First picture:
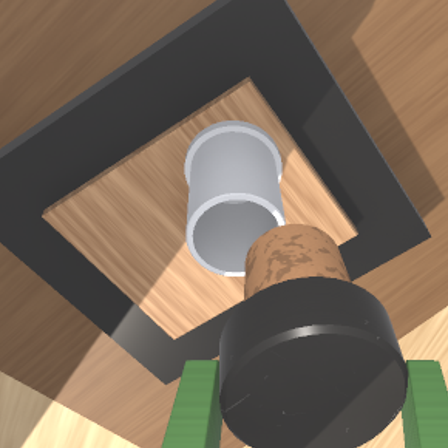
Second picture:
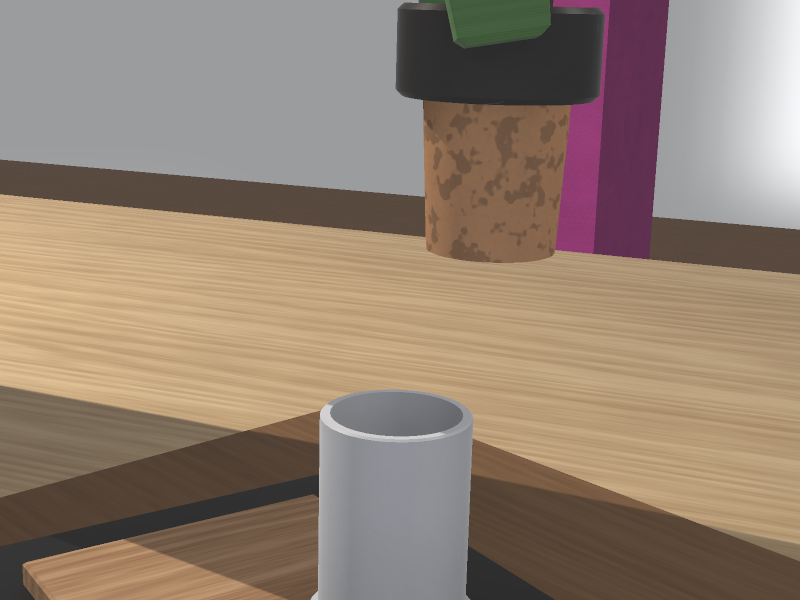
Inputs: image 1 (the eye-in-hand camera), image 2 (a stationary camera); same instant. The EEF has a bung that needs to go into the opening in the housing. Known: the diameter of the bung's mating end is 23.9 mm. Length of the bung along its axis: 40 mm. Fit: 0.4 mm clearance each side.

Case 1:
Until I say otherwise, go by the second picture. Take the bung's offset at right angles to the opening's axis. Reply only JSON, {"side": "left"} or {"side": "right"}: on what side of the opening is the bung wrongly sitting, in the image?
{"side": "right"}
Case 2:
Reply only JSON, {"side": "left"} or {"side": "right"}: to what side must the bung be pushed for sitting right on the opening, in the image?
{"side": "left"}
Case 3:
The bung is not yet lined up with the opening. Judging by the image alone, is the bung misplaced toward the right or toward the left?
Toward the right
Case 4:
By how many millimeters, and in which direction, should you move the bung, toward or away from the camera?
11.2 mm away from the camera
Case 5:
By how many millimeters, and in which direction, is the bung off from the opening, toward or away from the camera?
11.2 mm toward the camera
